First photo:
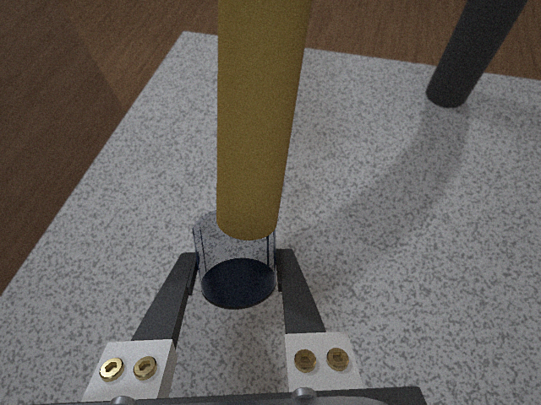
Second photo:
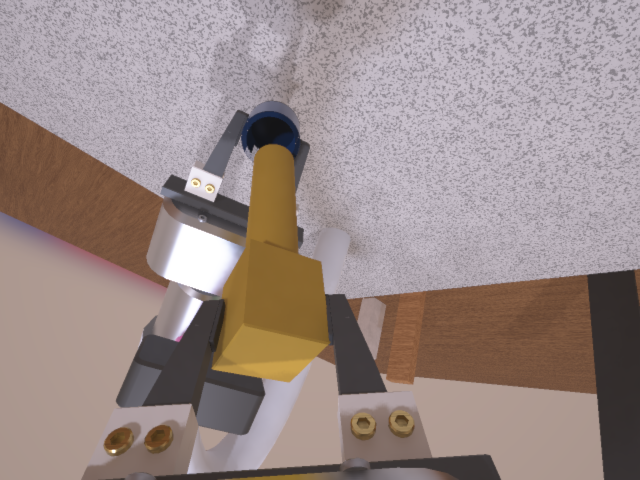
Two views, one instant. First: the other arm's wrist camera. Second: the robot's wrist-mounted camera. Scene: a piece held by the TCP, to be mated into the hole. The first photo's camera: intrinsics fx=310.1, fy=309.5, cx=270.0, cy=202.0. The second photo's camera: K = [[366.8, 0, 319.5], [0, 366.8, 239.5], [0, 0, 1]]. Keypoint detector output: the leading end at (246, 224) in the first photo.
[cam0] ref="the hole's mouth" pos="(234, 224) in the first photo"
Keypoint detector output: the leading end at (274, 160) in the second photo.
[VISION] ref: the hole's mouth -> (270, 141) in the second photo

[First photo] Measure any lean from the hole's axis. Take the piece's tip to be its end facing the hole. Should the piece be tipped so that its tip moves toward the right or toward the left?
Its tip should move toward the right.

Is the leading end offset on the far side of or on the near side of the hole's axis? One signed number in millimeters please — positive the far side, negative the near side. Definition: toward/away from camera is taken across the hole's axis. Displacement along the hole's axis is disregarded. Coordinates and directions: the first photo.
-7.1

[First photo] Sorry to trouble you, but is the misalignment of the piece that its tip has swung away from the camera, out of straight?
Yes

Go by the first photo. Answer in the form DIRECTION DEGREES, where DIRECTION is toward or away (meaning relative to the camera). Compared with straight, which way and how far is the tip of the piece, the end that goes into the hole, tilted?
away 11
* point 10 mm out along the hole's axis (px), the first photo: (232, 198)
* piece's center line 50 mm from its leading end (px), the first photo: (260, 60)
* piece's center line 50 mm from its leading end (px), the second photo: (272, 227)
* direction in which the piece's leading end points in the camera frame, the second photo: [-0.08, -0.69, 0.72]
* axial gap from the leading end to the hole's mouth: 3.7 mm
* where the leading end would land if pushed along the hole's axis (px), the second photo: (274, 157)
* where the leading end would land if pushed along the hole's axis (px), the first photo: (247, 233)
